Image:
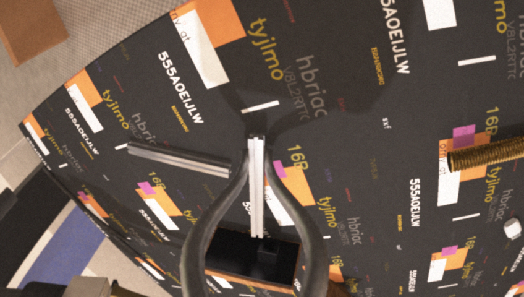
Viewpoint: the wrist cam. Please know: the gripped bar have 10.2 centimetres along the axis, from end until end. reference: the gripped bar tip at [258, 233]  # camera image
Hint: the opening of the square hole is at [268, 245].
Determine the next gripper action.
Tilt the gripped bar's back end 4° closer to the camera, pivoting on its tip. Twist it 5° clockwise, as seen from its back end. Move the gripped bar 10 mm right and 4 mm closer to the camera. Then push it straight in.
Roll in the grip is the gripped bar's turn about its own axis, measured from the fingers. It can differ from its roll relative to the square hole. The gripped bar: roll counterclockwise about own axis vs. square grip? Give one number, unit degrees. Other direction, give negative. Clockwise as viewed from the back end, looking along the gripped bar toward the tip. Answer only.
-9
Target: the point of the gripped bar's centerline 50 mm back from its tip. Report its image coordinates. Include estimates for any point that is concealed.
[257, 192]
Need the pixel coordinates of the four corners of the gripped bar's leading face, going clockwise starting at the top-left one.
[253, 228], [264, 229], [262, 237], [251, 236]
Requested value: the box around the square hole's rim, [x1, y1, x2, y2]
[262, 239, 275, 250]
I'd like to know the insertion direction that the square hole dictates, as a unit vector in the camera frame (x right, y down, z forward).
[-0.02, 0.79, 0.62]
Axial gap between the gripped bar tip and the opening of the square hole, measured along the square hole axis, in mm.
14 mm
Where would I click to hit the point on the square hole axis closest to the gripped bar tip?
[269, 236]
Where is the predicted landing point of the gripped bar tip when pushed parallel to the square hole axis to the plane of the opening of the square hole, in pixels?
[257, 241]
